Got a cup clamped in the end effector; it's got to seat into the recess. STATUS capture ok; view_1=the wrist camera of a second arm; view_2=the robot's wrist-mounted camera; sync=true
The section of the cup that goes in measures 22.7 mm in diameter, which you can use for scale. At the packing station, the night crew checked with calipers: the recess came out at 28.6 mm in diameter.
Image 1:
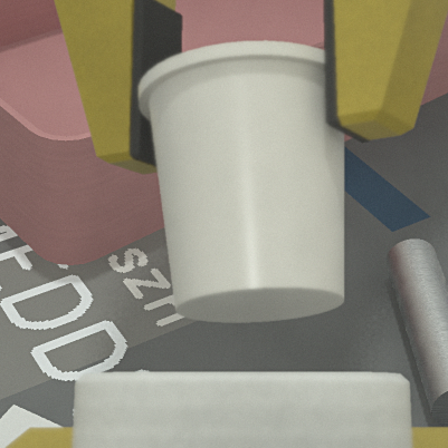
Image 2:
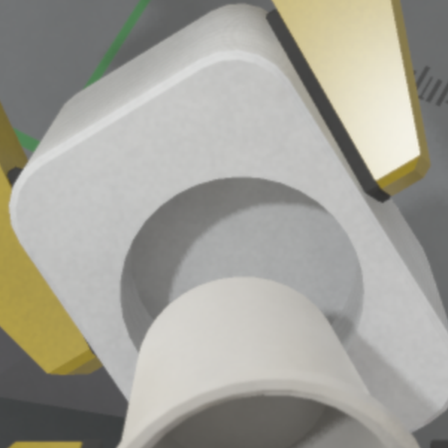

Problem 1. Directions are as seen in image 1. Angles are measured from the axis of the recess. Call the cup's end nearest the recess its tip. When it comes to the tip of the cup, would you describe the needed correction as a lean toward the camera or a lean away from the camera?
Away
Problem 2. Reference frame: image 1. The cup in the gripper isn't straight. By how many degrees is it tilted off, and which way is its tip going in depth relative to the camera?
5°, tip toward the camera
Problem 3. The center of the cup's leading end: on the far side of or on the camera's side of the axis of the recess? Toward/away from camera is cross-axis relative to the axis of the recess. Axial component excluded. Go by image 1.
far side
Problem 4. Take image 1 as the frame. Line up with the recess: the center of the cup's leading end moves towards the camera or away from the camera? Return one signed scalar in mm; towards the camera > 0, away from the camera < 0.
+4
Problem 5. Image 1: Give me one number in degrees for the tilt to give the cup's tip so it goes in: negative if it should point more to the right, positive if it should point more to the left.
+3°
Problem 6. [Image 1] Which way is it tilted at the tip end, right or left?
right
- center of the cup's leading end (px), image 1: (260, 306)
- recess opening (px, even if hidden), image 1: (238, 381)
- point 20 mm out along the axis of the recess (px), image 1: (238, 228)
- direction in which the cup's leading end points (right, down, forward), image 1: [0.06, 0.93, -0.35]
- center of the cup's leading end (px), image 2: (239, 372)
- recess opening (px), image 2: (241, 294)
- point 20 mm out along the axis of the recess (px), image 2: (238, 365)
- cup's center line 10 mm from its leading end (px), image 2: (246, 417)
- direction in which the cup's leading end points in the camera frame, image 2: [-0.10, -0.24, 0.97]
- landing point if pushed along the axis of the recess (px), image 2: (241, 336)
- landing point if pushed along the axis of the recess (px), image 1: (260, 382)
